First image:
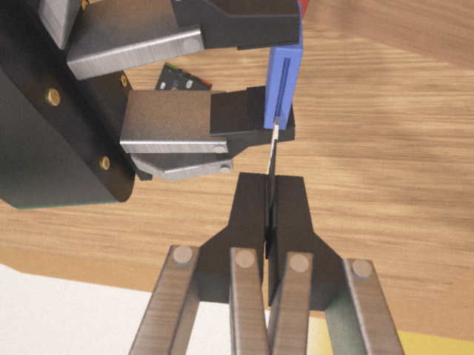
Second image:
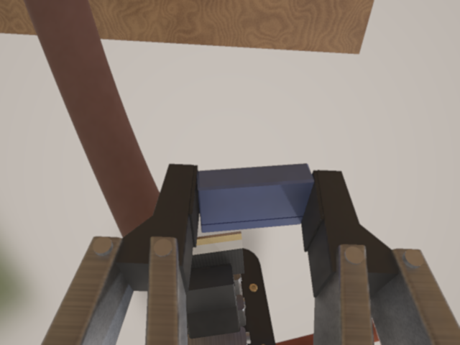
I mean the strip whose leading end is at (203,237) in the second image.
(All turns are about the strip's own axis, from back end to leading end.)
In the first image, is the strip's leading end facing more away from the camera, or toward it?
away
